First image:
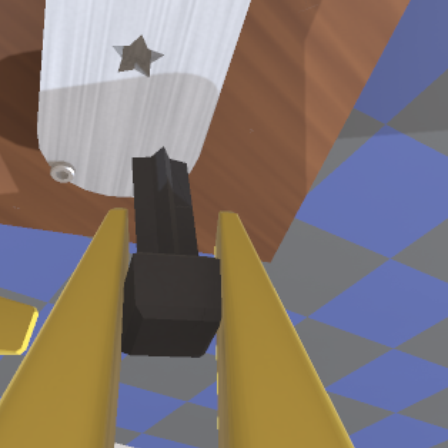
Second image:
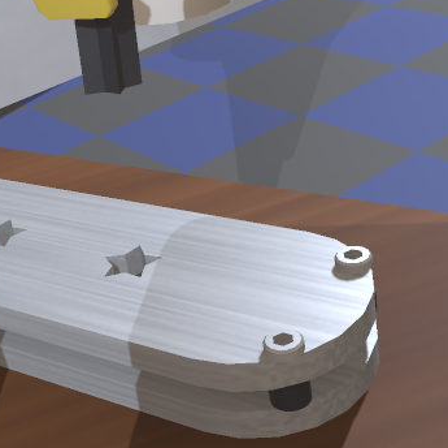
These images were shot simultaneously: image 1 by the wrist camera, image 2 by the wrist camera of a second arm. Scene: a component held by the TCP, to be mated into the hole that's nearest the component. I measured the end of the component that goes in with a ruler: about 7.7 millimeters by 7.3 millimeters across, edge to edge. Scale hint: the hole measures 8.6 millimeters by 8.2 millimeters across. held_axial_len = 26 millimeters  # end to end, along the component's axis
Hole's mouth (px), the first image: (137, 57)
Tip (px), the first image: (157, 166)
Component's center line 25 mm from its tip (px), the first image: (172, 328)
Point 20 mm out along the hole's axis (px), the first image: (128, 143)
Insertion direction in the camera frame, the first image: [0.03, -0.74, 0.67]
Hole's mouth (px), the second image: (130, 262)
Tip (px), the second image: (111, 86)
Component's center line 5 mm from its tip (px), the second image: (106, 49)
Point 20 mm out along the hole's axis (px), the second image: (101, 130)
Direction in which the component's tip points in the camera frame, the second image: [0.11, 0.91, 0.40]
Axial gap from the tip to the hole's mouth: 24 mm
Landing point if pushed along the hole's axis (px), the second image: (144, 246)
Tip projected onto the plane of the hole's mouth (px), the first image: (163, 58)
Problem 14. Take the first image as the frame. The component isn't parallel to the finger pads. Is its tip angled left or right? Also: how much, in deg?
Left, 6 degrees
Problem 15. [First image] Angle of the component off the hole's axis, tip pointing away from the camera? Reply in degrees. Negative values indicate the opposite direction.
-1
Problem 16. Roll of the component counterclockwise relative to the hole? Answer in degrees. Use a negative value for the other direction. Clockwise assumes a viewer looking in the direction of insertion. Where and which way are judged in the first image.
-1
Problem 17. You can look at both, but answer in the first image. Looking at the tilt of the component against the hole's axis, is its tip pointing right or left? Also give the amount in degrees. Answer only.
Left, 6 degrees
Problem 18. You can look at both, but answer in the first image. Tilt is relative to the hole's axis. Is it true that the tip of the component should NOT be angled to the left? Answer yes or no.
yes
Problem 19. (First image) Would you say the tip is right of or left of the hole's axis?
Right
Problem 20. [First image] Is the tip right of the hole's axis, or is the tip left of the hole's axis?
Right
